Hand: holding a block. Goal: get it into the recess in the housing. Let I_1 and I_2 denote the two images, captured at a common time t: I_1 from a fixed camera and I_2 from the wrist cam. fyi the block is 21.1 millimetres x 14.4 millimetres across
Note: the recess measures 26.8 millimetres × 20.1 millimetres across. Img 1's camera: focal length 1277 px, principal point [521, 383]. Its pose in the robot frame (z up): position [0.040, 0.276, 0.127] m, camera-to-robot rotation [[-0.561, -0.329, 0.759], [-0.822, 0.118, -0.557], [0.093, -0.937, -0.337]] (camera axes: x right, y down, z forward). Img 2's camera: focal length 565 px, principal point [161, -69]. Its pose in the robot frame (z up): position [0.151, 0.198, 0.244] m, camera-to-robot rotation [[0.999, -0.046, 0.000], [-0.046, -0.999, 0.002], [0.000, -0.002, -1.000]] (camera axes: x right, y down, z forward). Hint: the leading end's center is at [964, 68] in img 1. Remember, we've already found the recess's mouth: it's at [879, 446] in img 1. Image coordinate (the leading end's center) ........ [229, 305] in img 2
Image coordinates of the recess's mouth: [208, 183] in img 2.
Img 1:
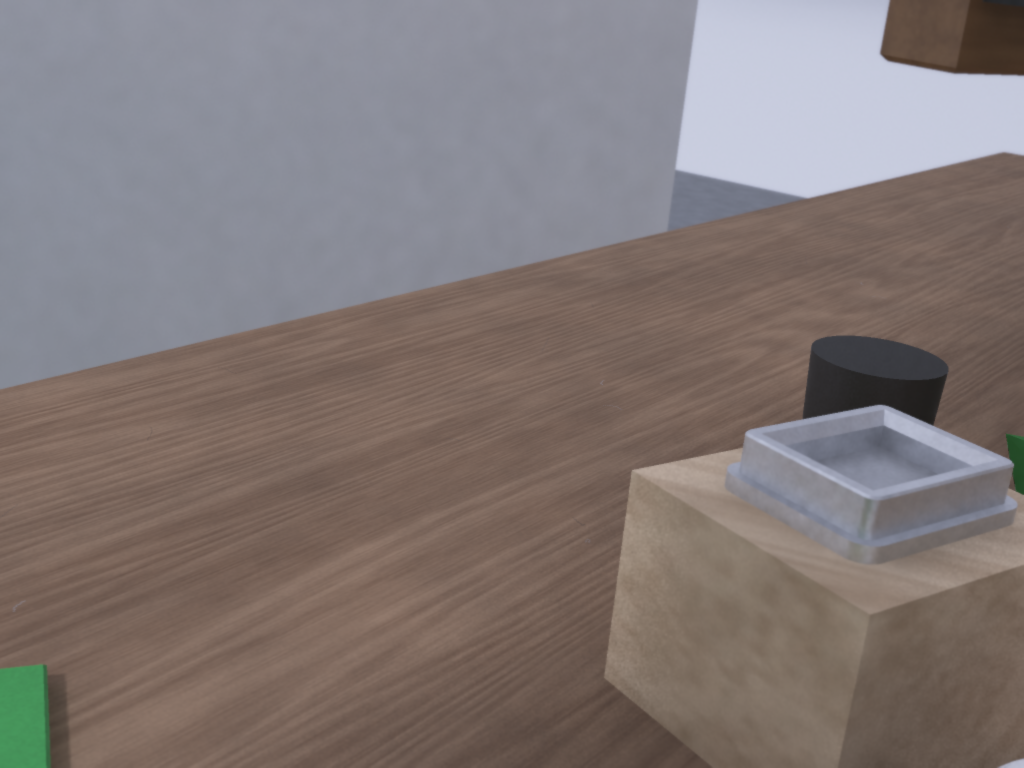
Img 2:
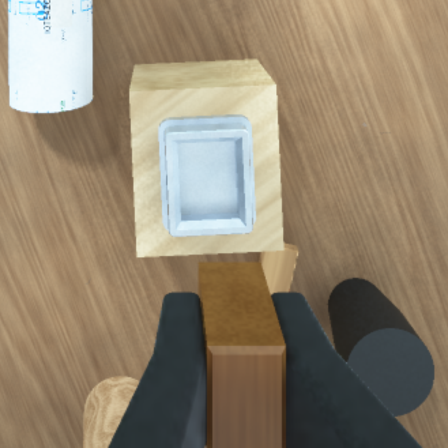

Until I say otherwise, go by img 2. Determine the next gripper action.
Turn the block 3° anticlockwise, as seen from its back end. Then push it straight in.

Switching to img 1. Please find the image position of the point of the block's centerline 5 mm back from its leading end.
[971, 34]

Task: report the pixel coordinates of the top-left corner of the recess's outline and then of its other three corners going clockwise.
[778, 436], [885, 414], [980, 457], [871, 483]

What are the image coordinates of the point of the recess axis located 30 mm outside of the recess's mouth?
[915, 270]

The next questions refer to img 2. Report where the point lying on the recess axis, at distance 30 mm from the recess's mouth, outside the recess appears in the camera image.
[217, 229]

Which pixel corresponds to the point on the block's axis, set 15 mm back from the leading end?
[237, 353]

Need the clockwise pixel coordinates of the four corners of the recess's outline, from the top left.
[177, 145], [236, 142], [240, 221], [181, 224]

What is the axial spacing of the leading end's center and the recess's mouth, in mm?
61

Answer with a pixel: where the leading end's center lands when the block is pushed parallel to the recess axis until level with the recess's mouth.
[207, 186]

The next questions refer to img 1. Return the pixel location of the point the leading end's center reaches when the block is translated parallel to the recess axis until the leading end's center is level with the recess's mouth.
[886, 446]
